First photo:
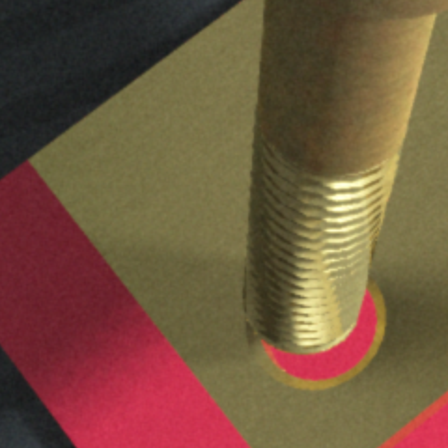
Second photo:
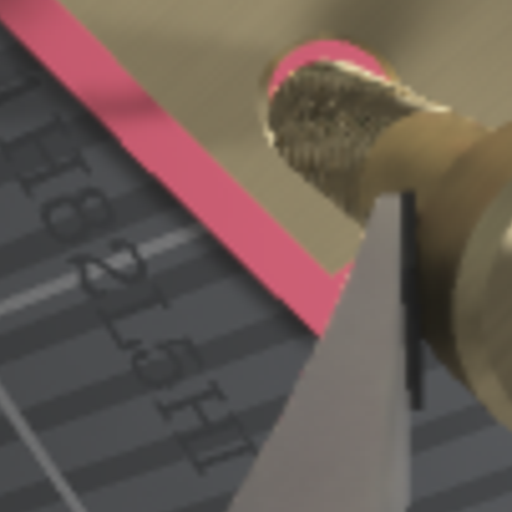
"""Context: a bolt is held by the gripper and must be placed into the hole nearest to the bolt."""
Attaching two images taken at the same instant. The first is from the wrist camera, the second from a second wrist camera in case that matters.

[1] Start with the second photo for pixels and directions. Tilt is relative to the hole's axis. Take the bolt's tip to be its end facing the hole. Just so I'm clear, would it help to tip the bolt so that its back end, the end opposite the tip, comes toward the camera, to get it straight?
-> No

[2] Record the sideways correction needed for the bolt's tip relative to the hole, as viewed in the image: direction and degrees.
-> Right, 15°

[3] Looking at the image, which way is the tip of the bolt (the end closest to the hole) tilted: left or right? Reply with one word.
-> left

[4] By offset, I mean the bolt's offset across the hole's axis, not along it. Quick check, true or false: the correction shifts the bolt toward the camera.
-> False

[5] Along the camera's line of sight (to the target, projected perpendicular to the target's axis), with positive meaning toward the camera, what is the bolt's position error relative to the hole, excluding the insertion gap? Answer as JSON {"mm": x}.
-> {"mm": 0.8}

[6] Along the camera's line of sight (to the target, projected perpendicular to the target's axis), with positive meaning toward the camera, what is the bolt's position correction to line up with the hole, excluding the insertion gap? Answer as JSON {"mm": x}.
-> {"mm": -0.8}
